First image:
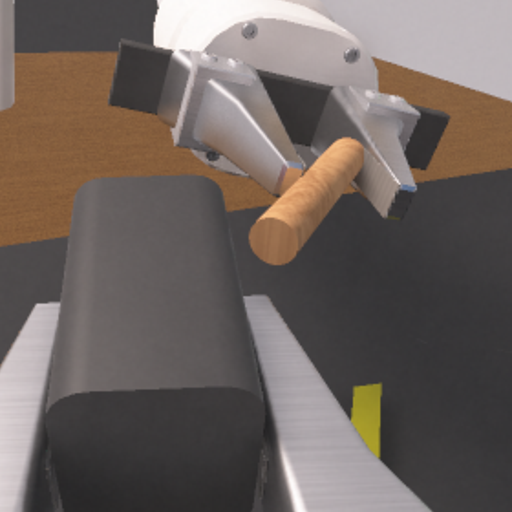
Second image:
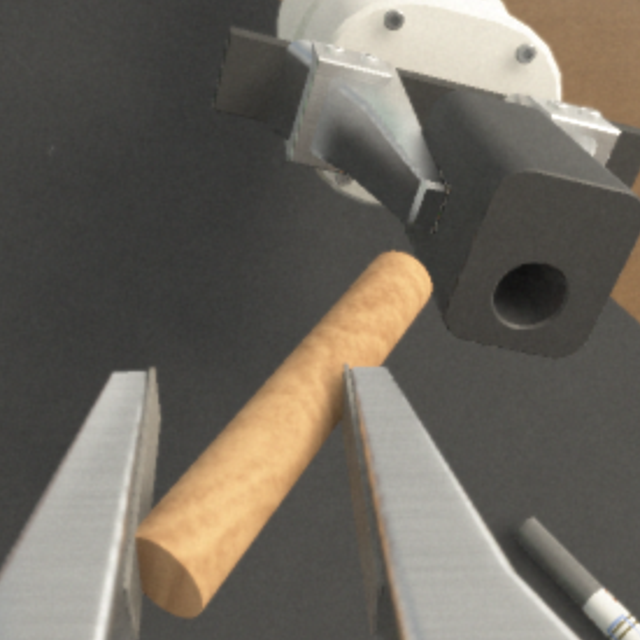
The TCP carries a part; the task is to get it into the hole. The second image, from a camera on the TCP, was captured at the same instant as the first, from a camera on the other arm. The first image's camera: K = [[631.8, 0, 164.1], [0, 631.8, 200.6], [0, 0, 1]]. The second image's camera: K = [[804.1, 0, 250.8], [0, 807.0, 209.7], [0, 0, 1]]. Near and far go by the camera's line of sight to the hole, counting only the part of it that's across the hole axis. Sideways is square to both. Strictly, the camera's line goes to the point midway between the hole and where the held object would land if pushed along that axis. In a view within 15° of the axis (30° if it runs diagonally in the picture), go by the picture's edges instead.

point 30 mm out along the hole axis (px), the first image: [148, 178]
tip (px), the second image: [400, 280]

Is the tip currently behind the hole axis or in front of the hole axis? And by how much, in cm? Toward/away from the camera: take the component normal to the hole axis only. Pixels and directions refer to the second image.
1.68 cm in front

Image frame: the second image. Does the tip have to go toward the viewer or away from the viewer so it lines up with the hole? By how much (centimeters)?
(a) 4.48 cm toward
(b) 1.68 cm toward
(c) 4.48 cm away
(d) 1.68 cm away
d
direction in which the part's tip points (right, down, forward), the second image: [0.53, -0.42, 0.73]
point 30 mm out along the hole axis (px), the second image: [606, 415]
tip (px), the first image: [273, 241]
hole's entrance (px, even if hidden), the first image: [151, 268]
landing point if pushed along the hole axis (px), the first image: [278, 261]

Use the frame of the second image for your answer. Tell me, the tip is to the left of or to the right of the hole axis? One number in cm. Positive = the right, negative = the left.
-1.68

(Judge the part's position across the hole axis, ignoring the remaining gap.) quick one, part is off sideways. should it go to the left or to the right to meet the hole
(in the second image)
to the right
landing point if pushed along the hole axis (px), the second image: [393, 262]
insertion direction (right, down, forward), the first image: [0.04, 0.59, -0.81]
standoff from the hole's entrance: 0.58 cm
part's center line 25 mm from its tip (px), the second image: [324, 374]

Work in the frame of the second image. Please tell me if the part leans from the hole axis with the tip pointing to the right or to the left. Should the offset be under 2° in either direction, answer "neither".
right

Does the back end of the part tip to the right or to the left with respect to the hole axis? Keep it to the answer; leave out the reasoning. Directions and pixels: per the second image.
left
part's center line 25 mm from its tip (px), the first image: [310, 198]
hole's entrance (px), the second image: [530, 296]
